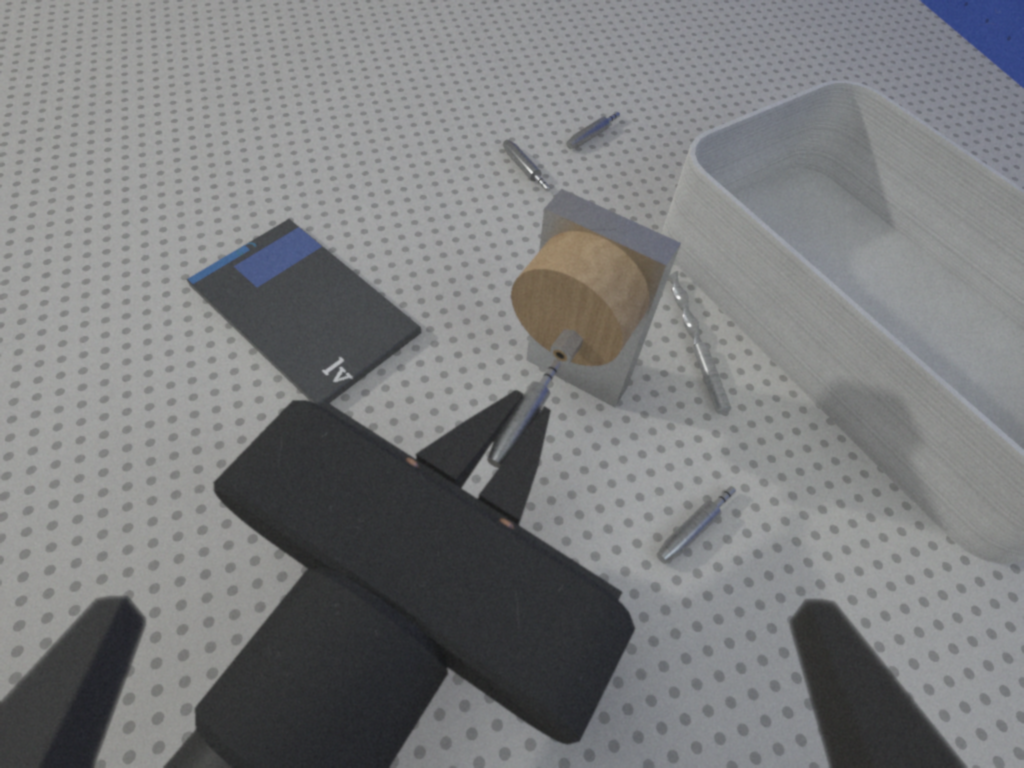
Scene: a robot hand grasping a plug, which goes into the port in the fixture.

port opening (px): (560, 355)
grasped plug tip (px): (557, 361)
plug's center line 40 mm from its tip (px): (505, 444)
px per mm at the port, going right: 2.7
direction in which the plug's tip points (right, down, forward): [0.48, -0.73, 0.49]
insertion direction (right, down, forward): [0.52, -0.70, 0.48]
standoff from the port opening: 3 mm
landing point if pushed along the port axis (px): (561, 356)
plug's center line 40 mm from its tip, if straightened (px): (499, 441)
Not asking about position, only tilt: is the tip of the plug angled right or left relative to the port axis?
left
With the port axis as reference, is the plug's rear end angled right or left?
right
